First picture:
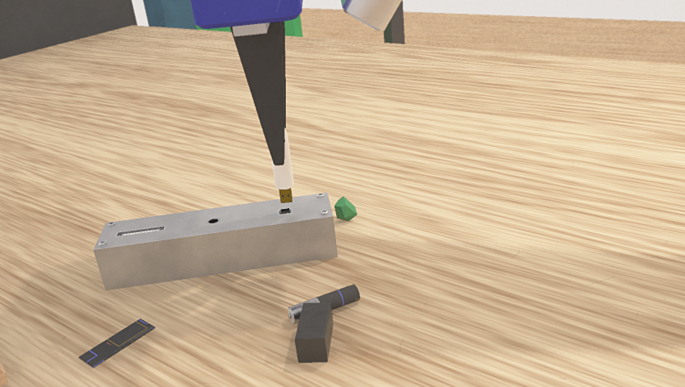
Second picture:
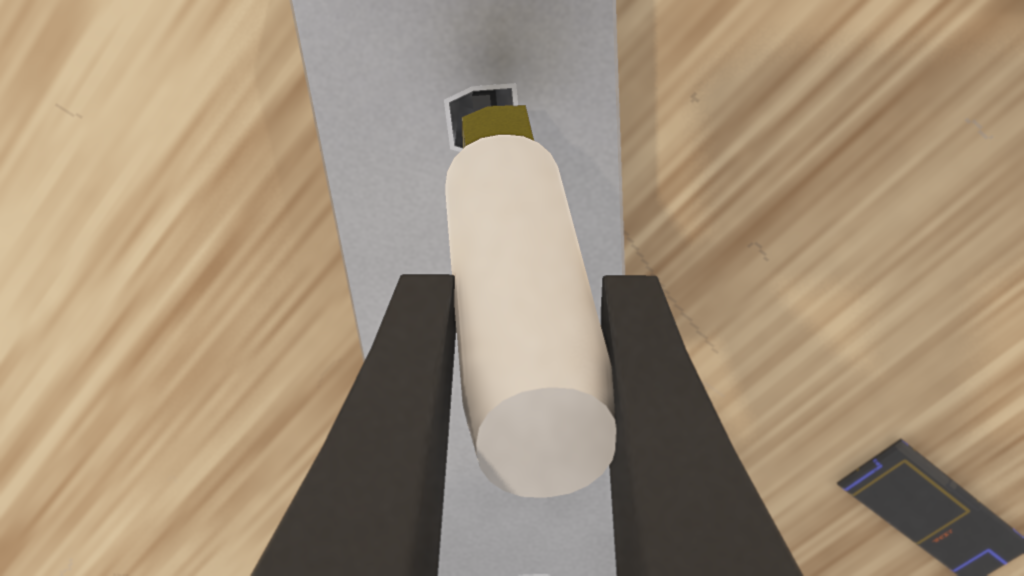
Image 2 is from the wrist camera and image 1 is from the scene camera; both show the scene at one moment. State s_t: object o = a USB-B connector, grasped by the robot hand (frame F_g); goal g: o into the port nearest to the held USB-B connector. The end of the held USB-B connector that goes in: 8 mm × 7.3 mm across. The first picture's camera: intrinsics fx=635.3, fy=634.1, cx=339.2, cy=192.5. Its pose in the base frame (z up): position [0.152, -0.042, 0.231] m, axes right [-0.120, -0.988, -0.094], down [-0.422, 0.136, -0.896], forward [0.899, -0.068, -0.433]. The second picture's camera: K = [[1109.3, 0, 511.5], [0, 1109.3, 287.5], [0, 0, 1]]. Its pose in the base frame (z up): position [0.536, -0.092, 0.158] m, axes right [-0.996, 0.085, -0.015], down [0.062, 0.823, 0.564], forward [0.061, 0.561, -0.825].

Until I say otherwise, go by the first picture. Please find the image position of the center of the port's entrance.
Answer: [285, 211]
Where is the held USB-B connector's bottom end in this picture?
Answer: [286, 200]
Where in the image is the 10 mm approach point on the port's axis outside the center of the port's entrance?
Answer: [283, 198]
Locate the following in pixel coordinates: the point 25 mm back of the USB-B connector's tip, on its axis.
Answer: [282, 168]
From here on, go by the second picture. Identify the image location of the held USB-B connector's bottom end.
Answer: [494, 137]
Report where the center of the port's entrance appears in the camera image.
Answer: [483, 122]
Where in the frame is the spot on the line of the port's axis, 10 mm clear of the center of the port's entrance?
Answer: [480, 159]
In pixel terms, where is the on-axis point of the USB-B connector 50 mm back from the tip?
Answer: [541, 414]
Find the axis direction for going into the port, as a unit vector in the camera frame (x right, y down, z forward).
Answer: [0.02, -0.56, 0.83]
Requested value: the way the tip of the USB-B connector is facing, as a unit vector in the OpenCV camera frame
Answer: [-0.09, -0.55, 0.83]
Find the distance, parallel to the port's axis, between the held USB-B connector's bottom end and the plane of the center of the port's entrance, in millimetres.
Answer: 9 mm
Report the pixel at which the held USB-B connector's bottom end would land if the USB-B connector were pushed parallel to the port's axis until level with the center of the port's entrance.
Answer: [496, 103]
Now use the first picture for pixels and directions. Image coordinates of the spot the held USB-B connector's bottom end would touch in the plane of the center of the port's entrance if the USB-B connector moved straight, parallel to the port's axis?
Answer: [288, 211]
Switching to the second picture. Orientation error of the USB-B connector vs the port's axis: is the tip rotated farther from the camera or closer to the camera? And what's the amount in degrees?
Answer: farther, 1°
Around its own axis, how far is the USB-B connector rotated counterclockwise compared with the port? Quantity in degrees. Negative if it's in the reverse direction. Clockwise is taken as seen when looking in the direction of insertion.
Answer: -5
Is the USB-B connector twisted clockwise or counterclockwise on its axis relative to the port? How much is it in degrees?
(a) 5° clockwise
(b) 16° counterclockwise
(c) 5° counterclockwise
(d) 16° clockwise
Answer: a
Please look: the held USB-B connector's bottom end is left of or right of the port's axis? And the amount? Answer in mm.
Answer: right, 1 mm
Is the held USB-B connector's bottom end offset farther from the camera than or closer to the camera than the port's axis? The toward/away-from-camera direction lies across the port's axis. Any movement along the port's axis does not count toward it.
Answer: closer
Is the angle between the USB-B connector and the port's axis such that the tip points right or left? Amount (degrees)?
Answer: left, 6°
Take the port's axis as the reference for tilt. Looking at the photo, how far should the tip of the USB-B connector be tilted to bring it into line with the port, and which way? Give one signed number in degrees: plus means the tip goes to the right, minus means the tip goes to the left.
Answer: 6°
